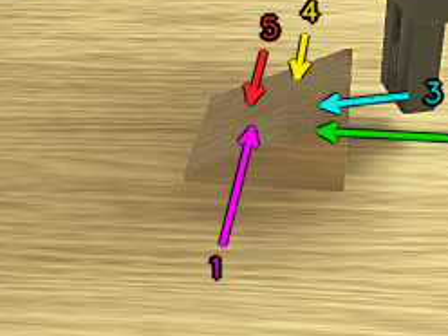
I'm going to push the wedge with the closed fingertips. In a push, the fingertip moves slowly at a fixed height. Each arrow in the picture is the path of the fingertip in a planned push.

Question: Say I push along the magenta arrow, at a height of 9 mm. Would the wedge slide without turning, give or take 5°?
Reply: No

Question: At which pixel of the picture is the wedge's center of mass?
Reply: (291, 123)

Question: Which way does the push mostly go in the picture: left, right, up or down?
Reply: up

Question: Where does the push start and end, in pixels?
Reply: From (222, 244) to (251, 129)
